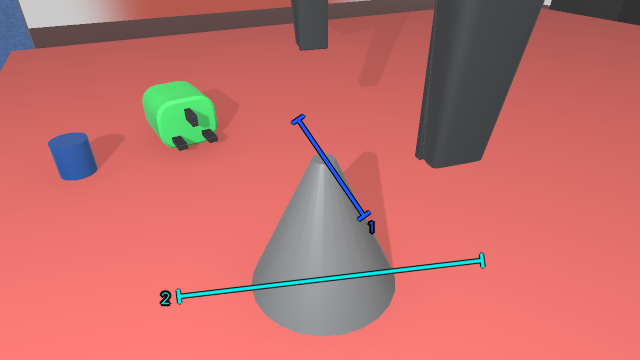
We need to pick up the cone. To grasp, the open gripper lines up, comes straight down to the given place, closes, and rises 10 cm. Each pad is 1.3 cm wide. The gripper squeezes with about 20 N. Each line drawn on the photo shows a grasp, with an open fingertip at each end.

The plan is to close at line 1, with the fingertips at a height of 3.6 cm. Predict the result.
A finger hits the cone on the way in.
